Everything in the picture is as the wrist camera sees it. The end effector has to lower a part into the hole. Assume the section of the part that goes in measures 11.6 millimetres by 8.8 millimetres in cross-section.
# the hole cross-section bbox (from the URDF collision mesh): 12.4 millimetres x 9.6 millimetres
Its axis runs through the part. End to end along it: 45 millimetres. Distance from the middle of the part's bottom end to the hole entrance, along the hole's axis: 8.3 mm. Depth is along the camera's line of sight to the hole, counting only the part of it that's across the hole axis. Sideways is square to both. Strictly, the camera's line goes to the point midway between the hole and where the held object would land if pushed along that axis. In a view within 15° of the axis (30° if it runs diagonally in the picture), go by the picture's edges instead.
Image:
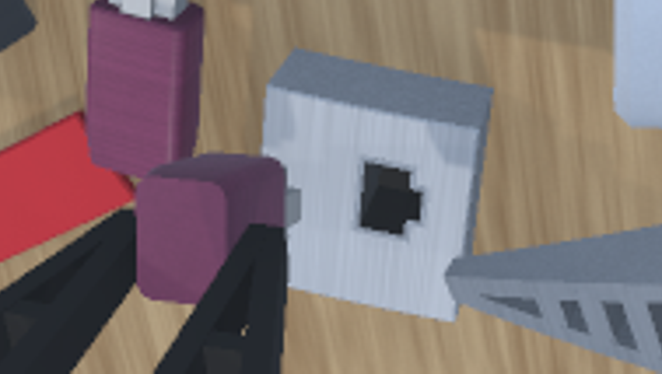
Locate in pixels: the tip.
(267, 201)

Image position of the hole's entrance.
(384, 199)

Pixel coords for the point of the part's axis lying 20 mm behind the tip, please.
(233, 217)

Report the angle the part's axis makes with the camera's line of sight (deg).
15°

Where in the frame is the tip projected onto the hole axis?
(373, 224)

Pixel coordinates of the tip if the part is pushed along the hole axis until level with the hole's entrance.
(281, 178)

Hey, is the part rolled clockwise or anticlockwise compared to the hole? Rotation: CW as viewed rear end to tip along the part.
Anticlockwise

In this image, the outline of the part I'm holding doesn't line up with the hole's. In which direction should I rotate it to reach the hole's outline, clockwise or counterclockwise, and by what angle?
Clockwise, 9°.

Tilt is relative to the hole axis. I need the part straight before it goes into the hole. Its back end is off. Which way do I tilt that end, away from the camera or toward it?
Away from the camera.

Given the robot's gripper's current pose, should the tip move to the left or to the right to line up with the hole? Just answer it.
Right

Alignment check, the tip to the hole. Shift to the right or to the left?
Right
